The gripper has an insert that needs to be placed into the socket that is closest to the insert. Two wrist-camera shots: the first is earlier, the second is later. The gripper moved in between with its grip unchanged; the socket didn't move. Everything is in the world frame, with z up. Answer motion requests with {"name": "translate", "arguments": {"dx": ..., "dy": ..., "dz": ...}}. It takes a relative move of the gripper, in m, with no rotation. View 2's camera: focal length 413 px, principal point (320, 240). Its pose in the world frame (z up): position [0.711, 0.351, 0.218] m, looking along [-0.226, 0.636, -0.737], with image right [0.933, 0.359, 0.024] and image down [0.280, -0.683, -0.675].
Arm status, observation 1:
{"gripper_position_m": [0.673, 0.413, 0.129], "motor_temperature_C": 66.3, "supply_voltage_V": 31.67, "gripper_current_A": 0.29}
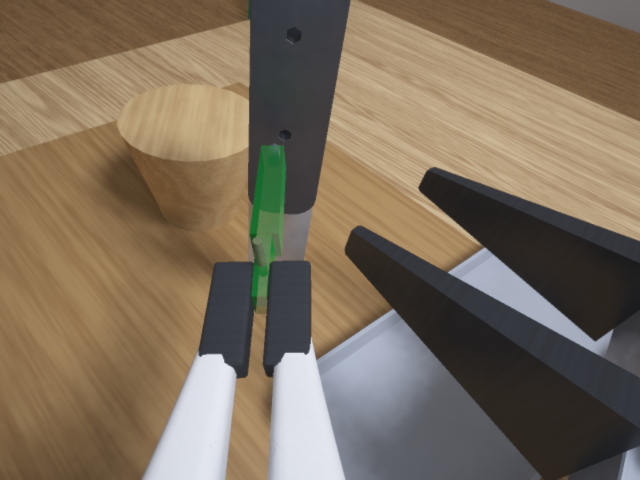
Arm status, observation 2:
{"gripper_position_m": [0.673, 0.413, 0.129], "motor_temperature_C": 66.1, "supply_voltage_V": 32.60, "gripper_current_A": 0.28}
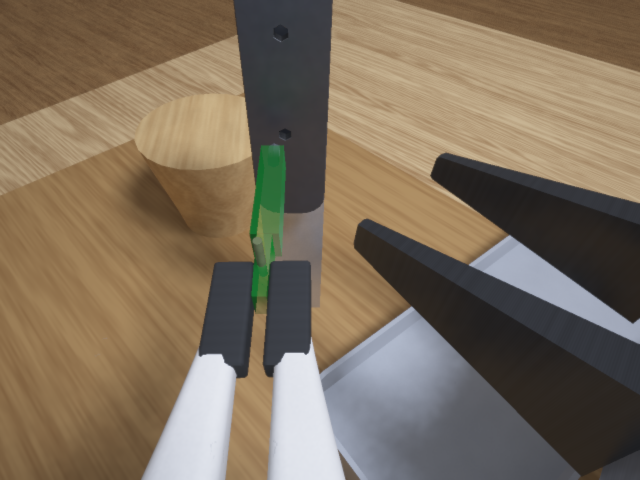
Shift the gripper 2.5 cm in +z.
{"name": "translate", "arguments": {"dx": 0.000, "dy": 0.000, "dz": 0.025}}
